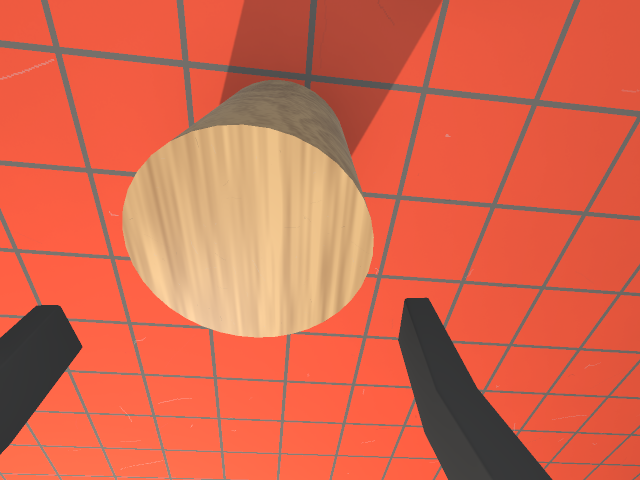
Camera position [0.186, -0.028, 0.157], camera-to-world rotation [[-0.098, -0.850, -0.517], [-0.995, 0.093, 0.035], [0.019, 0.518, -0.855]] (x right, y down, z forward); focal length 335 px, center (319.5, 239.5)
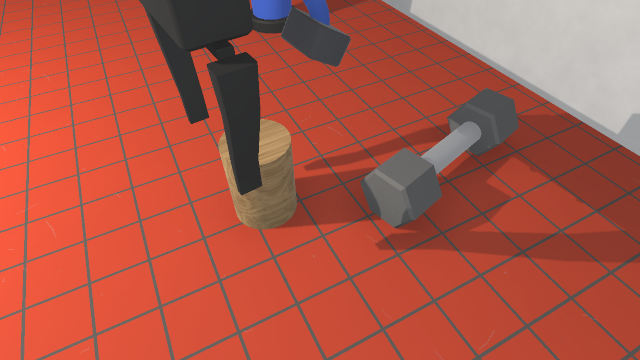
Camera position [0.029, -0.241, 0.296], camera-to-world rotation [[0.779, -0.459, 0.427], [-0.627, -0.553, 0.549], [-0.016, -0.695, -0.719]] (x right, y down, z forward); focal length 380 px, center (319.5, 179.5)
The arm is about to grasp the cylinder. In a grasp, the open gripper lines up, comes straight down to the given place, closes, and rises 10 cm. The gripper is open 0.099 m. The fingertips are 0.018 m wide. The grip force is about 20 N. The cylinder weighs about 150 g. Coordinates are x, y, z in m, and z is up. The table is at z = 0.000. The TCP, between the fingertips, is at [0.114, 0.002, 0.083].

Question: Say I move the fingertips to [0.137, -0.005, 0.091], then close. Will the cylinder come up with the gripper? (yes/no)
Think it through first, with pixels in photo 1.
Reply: Open fingertips: [37, 284] and [442, 276]
Their height above the table: 0.091 m
Way in: clear.
Between the pads: nothing. They close 0.006 m short of it.
Answer: no

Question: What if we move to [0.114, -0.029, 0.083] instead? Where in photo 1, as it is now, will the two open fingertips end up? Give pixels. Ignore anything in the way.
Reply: [173, 318] and [504, 312]

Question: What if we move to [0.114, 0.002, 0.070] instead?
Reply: [96, 298] and [392, 292]

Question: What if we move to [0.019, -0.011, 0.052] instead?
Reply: [220, 412] and [408, 408]
